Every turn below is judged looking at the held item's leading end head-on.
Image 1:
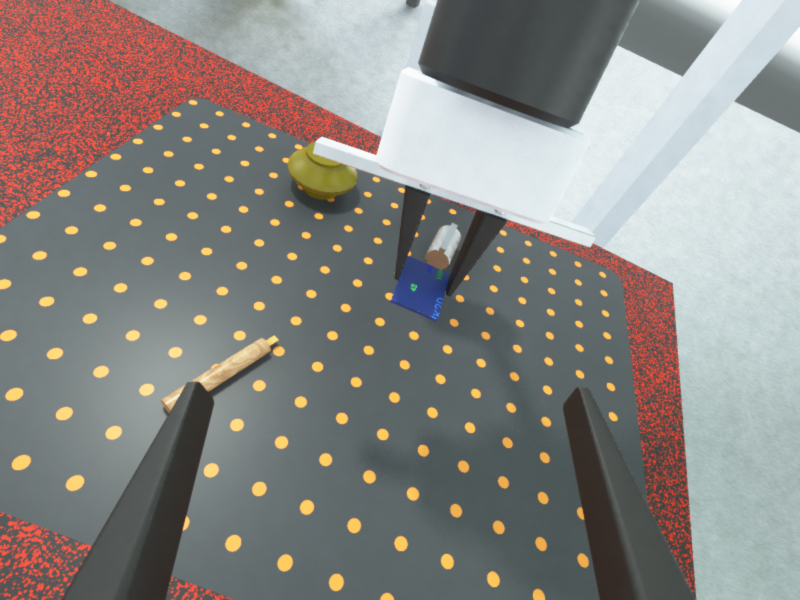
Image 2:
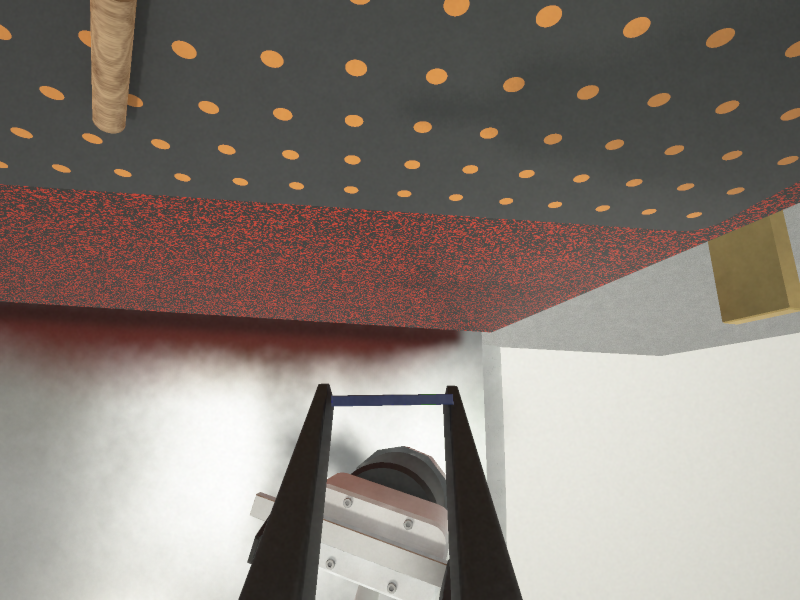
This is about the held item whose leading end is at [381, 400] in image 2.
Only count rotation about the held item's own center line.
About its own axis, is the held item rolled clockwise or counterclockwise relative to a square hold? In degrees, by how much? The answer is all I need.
Clockwise, 2°
